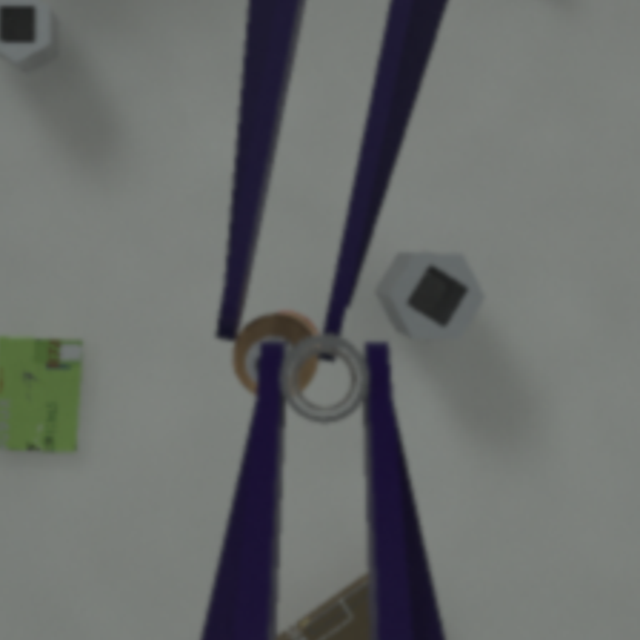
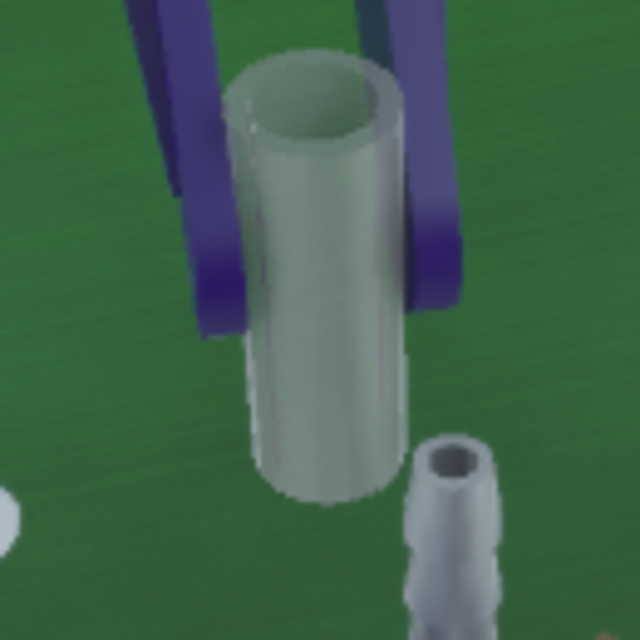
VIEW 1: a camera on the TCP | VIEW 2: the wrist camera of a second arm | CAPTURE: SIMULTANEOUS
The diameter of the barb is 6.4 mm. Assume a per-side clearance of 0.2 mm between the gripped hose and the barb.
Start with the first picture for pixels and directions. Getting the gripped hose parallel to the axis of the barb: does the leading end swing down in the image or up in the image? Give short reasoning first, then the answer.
Leading end at x=324, y=380
20 mm back along its center line: x=324, y=378
If it were straight, that would be at x=324, y=391
The difference has a component of 12.5 px up in the image
At about 9.1 px/mm, that's 12.5 / 9.1 = 1.4 mm
Its rear end leans asin(1.4 / 20) = 4° that way, so its leading end points down in the image
Answer: Up

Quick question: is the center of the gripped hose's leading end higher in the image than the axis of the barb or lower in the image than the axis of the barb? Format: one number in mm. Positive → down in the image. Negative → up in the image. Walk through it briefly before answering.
Leading end at x=324, y=380, barb at x=267, y=365
Gap along the axis ≈ 0.4 mm
Pushed straight on, it lands at x=324, y=379
Its miss has a component of 14.8 px down in the image
Scale that way ≈ 7.85 px/mm
Offset = 14.8 / 7.85 = 1.9 mm
Answer: +1.9

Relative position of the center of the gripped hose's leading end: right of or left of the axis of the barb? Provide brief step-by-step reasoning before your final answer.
Leading end at x=324, y=380, barb at x=267, y=365
Gap along the axis ≈ 0.4 mm
Pushed straight on, it lands at x=324, y=379
Its miss has a component of 57.2 px right
Scale that way ≈ 7.78 px/mm
Offset = 57.2 / 7.78 = 7.4 mm
Answer: Right
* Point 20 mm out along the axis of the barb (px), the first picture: x=258, y=373
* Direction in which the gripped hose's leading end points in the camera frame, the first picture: [0.01, 0.12, 0.99]
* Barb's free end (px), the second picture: x=452, y=461
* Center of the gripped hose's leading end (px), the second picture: x=330, y=451
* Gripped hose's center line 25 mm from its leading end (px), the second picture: x=314, y=117
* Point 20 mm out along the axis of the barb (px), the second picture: x=452, y=189
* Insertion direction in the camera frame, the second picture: [0.00, 0.72, 0.69]
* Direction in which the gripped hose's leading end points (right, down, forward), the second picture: [-0.01, 0.67, 0.74]
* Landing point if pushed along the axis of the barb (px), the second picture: x=330, y=457

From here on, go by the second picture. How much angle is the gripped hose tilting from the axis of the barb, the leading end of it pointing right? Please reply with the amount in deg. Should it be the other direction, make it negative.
-1

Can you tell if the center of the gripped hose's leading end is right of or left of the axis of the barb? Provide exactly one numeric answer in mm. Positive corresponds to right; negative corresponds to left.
-7.6

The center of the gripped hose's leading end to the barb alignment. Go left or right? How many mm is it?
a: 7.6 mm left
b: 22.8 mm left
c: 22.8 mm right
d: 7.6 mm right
d
